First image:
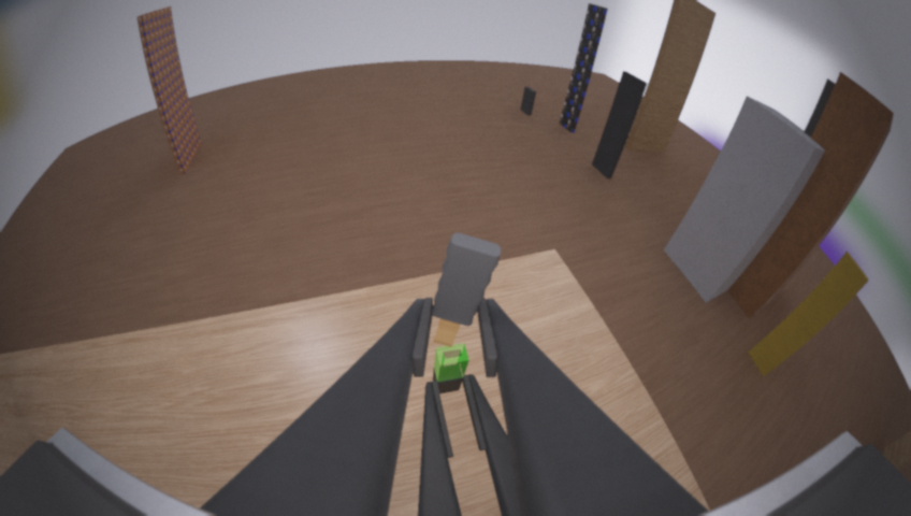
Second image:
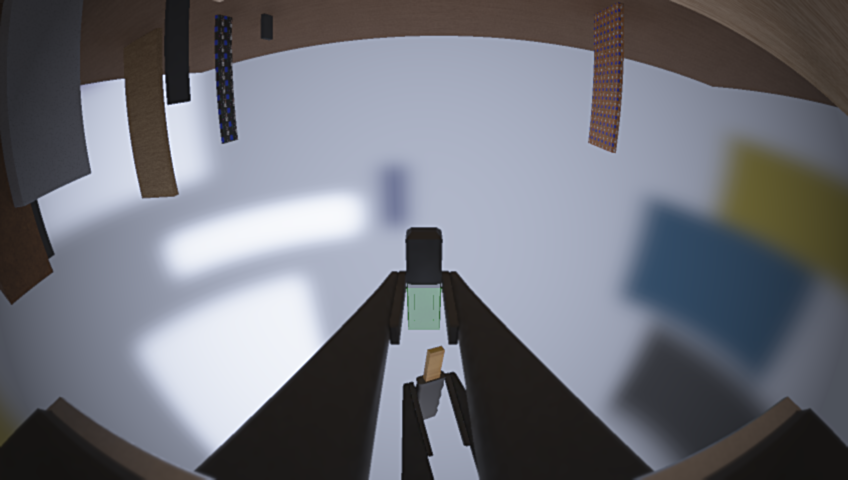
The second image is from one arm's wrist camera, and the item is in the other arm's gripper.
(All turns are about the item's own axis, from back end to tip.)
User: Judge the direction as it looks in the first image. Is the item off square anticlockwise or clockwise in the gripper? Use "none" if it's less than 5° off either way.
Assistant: Clockwise
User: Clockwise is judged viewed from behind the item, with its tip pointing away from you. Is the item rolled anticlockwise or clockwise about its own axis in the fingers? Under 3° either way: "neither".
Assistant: Clockwise
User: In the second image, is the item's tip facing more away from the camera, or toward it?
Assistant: Toward
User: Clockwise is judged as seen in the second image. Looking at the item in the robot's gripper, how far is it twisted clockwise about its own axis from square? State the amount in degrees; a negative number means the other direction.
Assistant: -12
